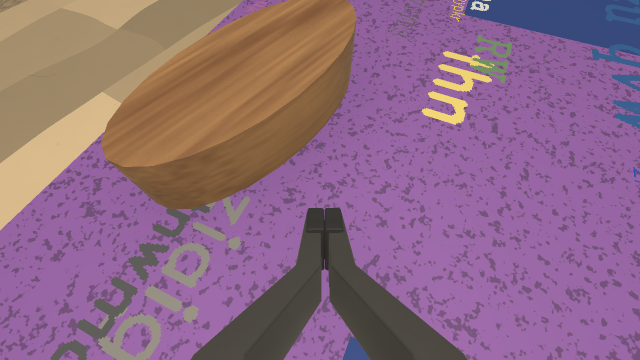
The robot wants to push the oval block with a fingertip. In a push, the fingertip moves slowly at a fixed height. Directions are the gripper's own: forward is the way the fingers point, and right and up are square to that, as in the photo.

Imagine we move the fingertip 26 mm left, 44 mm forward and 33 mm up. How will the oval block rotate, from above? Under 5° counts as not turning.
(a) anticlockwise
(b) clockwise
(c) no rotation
c

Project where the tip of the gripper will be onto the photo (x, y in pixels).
(269, 118)

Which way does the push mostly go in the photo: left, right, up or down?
up

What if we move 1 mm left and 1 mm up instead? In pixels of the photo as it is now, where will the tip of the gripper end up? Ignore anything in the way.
(321, 224)

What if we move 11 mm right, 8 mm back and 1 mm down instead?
(354, 242)
